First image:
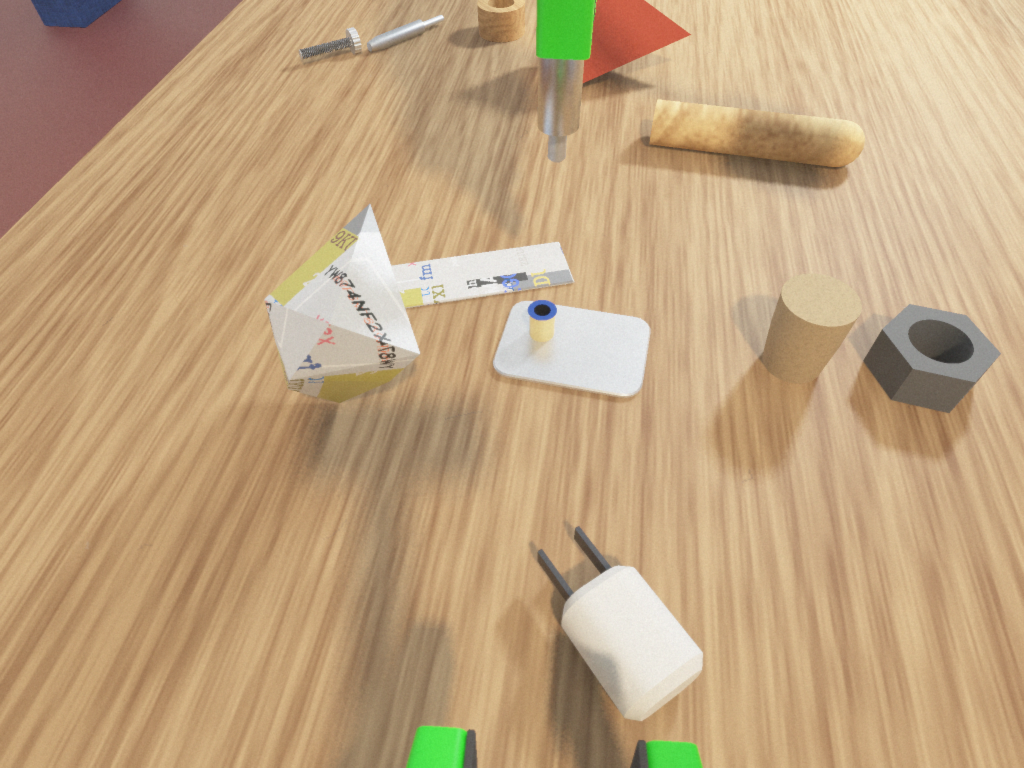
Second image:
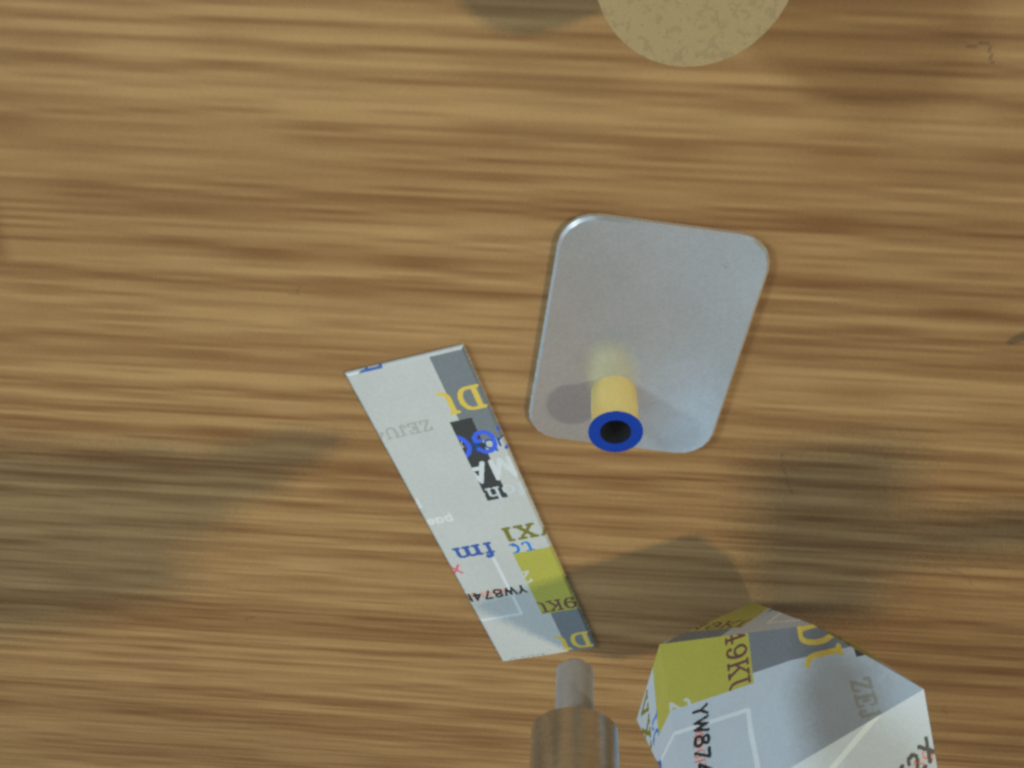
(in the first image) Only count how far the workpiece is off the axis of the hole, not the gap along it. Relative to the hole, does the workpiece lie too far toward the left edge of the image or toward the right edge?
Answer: It lies too far toward the right edge.
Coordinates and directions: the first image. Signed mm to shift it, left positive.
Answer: 3.3 mm
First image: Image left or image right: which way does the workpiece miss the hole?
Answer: Image right
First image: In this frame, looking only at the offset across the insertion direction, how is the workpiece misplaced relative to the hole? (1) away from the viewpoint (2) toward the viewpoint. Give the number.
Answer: 1
